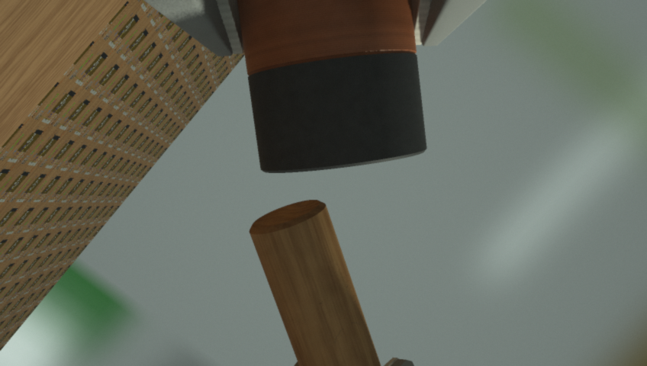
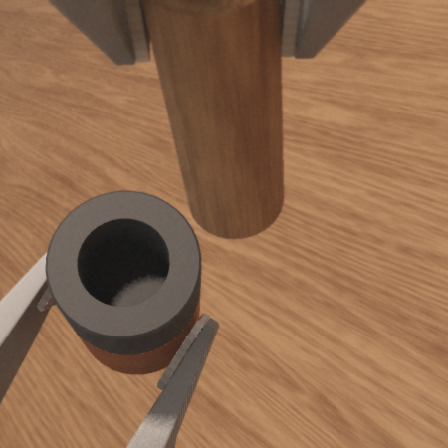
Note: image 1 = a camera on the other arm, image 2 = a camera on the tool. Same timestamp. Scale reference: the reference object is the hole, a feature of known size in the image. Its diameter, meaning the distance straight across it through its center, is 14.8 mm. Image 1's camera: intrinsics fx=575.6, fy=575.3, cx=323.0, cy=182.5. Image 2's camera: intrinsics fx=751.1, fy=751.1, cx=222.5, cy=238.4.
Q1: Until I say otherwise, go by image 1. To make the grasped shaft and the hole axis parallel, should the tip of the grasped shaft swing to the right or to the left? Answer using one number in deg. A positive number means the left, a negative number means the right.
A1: -11
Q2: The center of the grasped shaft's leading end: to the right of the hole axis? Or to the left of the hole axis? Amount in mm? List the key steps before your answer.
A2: Tip at (286, 213), hole at (343, 160)
Gap along the axis ≈ 9.2 mm
Pushed straight in, it lands at (279, 162)
Its miss has a component of 63.6 px to the left
Scale that way ≈ 6.09 px/mm
Offset = 63.6 / 6.09 = 10.4 mm
So: left, 10.4 mm
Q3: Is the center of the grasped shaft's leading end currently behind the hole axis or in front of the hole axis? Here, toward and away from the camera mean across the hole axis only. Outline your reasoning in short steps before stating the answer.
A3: Image 1: tip at (286, 213), hole at (343, 160)
Image 2: tip at (236, 200), hole at (123, 261)
Let g be the gap along the axis, d the offset away from image 1's camera, and s the offset to the right in image 1
s ≈ -10.4 mm
In image 1 it looks 8.1 mm out along the axis: 1.0 g - 0.07 d = 8.1
In image 2 it looks 18.9 mm across the axis (right is positive): 0.79 d - 0.61 s = 18.9
Solving: g = 9.2 mm, d = 15.9 mm
So: behind
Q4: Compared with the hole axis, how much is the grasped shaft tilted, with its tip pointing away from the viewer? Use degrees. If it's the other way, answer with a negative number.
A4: -5
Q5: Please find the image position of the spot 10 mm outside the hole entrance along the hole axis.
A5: (351, 225)
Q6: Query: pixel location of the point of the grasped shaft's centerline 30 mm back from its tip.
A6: (338, 358)
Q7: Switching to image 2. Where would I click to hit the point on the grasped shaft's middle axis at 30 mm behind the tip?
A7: (219, 64)
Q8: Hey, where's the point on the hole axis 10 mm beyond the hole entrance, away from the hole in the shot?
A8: (117, 241)
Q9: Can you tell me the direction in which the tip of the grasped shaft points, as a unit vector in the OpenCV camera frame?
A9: [0.08, 0.49, 0.87]
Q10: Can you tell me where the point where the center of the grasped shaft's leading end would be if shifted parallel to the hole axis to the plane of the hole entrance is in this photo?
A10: (233, 221)
